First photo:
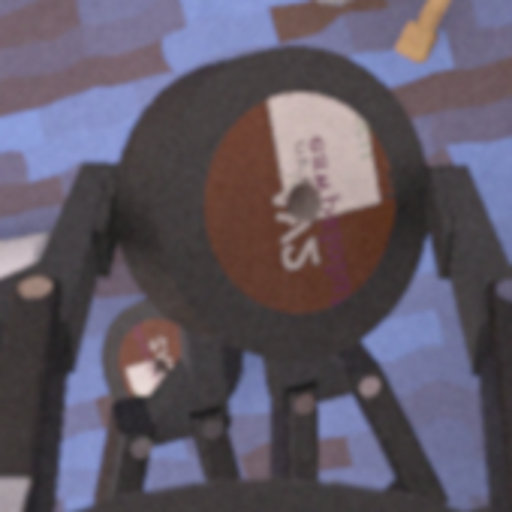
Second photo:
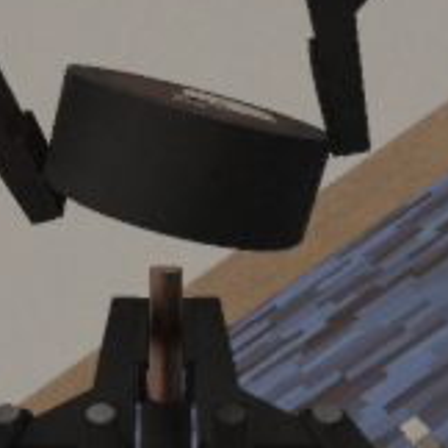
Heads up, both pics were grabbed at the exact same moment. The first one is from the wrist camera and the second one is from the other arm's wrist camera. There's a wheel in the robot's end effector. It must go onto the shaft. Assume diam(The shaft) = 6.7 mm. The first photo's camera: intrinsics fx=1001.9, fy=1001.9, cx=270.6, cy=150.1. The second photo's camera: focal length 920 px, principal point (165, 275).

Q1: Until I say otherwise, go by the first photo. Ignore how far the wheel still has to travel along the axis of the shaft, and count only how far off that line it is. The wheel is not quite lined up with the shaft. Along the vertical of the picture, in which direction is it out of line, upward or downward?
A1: Upward
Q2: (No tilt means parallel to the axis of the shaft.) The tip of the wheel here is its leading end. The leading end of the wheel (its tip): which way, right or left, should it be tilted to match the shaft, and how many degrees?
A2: Right, 15°
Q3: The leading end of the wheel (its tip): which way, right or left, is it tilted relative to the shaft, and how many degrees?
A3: Left, 15°
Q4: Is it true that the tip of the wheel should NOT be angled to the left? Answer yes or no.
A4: yes
